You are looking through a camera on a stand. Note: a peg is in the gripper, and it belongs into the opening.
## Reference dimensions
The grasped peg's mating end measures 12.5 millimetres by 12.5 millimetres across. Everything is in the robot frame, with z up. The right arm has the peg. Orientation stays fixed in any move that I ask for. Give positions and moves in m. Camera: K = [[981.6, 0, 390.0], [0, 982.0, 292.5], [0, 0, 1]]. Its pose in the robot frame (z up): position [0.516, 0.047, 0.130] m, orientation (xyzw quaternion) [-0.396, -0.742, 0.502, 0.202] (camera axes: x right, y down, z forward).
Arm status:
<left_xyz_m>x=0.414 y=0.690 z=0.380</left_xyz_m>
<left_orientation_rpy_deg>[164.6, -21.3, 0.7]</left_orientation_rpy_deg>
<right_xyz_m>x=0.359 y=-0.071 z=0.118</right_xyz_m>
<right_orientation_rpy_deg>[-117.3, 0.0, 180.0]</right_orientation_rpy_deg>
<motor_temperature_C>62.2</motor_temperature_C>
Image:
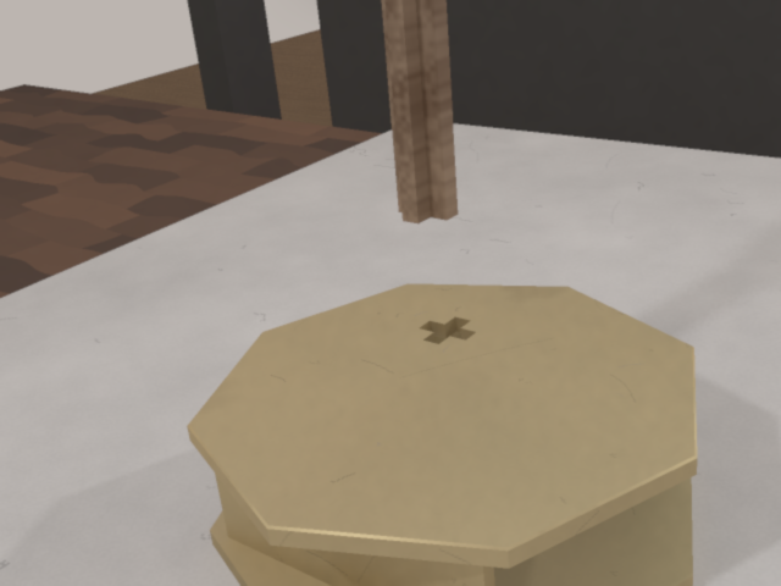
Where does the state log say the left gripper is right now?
x=0.414 y=0.690 z=0.380
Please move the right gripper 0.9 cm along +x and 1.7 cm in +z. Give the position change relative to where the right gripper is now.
x=0.009 y=0.000 z=0.017
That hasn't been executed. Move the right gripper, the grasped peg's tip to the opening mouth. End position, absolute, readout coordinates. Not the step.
x=0.357 y=-0.070 z=0.089
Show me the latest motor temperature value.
62.2 C
